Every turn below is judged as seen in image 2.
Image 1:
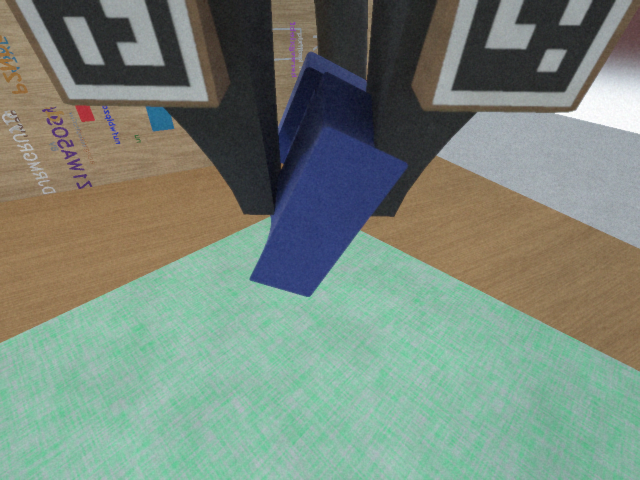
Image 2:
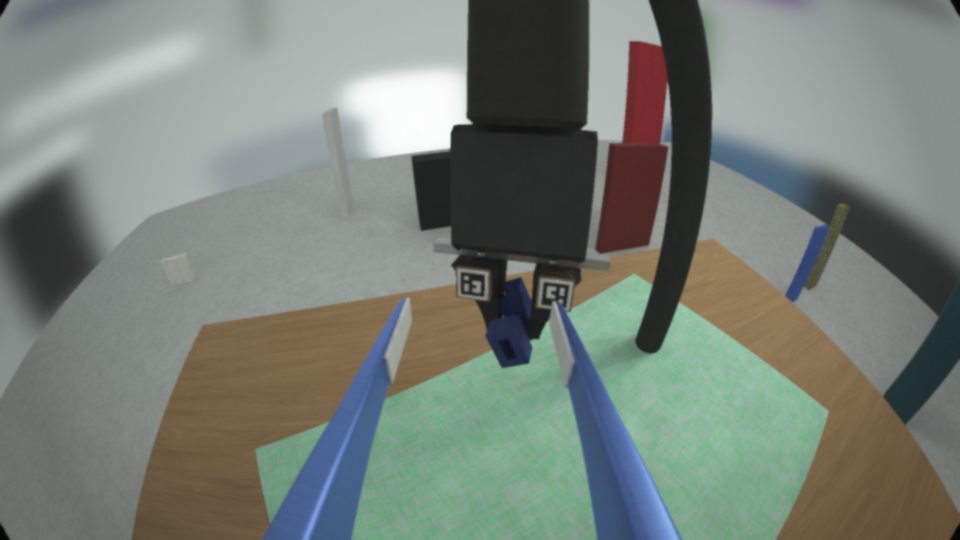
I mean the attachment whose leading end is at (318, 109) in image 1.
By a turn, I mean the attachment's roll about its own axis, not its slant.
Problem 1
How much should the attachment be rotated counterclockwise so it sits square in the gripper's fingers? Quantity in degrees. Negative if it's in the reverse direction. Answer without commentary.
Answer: -25
